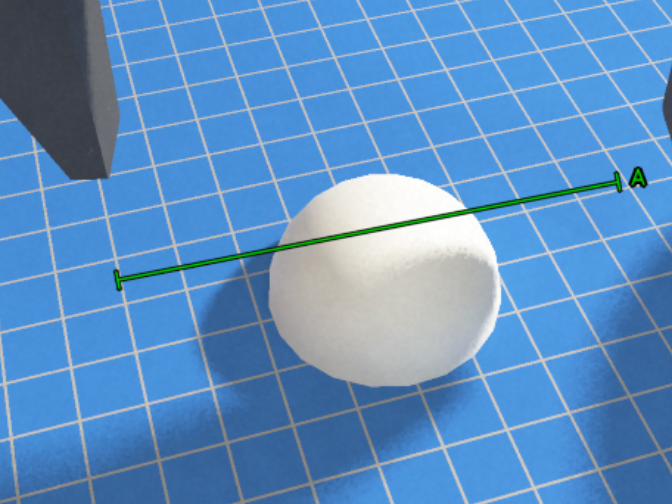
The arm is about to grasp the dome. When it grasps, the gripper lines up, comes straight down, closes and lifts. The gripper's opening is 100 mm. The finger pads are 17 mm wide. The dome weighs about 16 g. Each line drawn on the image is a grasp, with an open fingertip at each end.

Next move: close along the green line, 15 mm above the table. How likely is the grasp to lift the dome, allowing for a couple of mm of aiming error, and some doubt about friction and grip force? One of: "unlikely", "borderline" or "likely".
unlikely
